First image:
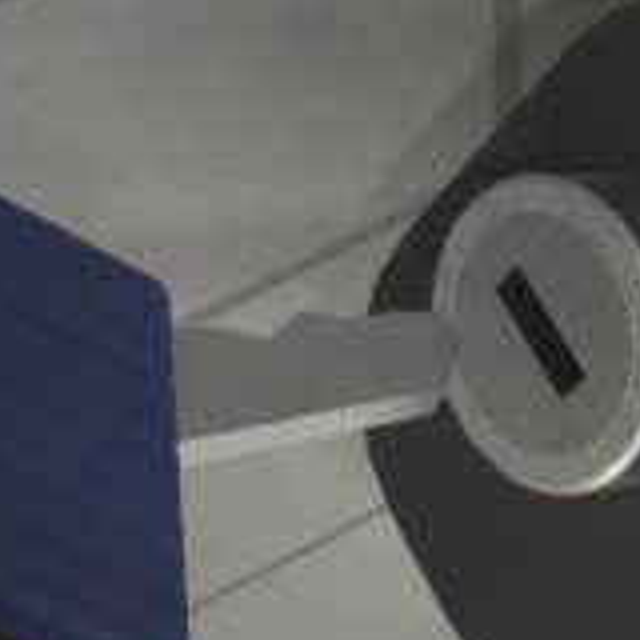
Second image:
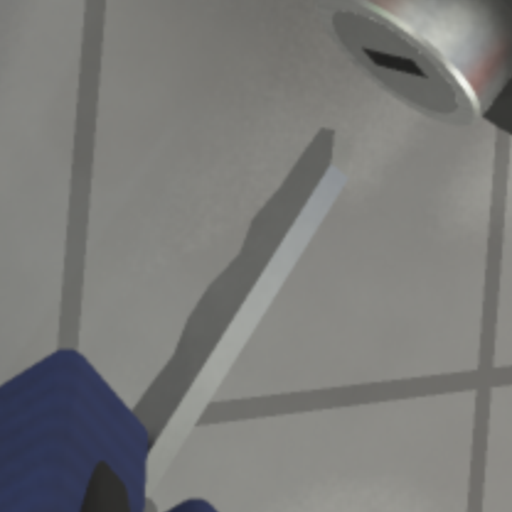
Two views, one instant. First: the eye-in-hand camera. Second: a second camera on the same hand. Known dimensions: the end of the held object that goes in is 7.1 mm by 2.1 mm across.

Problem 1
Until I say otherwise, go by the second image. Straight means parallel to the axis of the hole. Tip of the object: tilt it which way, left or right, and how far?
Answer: 5° to the right
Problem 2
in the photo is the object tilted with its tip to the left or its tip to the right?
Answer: left
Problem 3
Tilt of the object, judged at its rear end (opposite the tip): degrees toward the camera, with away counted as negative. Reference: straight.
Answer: -2°
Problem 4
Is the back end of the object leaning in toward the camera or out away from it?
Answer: away
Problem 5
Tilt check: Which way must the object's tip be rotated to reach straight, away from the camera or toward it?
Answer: The tip must be rotated 2° away from the camera.
